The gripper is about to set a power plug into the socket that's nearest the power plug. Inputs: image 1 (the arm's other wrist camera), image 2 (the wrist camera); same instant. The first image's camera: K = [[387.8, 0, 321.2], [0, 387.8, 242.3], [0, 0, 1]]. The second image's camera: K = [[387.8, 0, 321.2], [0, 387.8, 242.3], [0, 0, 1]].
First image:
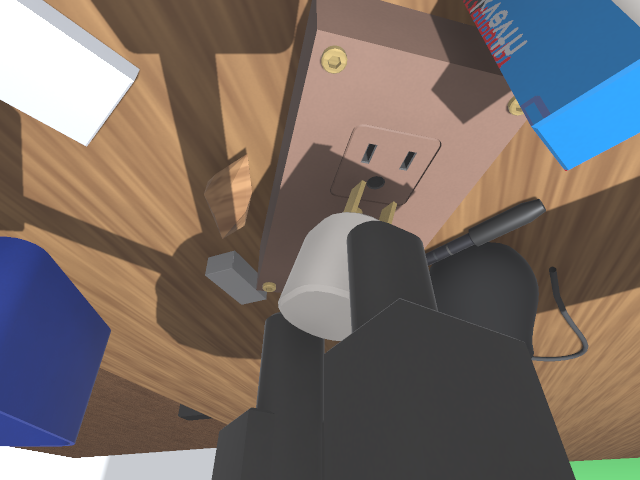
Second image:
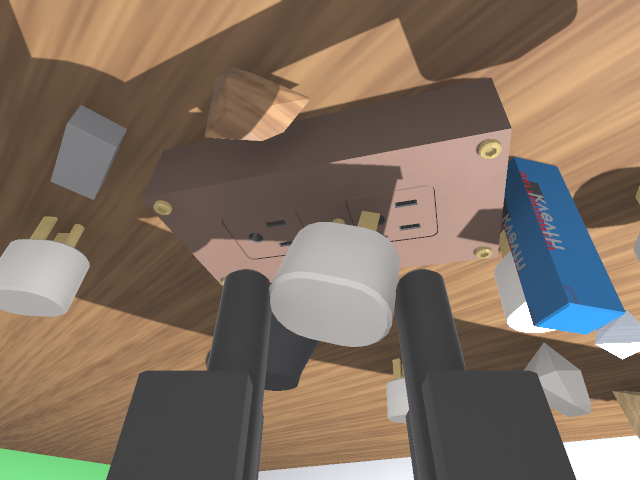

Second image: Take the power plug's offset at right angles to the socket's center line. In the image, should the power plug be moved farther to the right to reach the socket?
Yes
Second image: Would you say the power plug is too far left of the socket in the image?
Yes
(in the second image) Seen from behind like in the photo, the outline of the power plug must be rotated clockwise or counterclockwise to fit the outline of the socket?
counterclockwise
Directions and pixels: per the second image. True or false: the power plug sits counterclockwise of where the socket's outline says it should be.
False.
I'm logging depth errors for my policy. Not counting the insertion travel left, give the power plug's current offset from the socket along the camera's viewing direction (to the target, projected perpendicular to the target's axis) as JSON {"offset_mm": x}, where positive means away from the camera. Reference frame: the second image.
{"offset_mm": 1.3}
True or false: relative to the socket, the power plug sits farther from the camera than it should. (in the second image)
True
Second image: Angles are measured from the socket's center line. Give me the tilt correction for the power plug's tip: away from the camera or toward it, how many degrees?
Toward the camera, 17°
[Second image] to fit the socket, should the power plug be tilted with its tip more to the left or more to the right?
left
